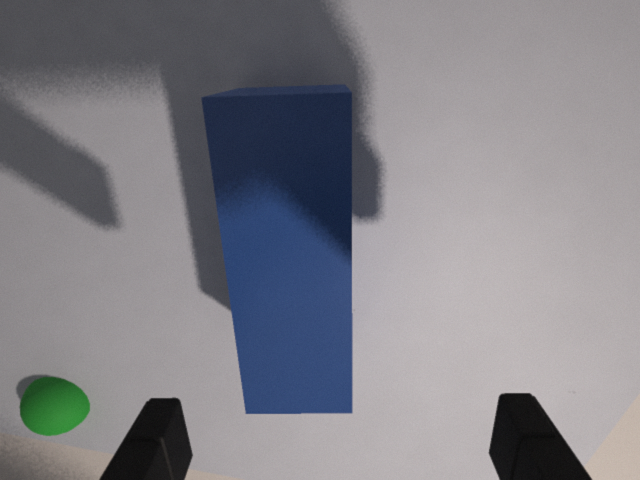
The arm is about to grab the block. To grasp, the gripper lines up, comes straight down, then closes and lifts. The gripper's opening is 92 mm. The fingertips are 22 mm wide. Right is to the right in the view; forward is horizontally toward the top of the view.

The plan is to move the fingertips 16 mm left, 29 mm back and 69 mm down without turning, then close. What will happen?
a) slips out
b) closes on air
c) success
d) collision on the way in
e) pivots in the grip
c

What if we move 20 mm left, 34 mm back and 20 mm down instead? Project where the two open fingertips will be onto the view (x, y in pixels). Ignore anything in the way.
(162, 450) and (403, 447)

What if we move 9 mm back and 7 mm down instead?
(197, 429) and (479, 426)

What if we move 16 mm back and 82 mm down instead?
(243, 317) and (426, 314)
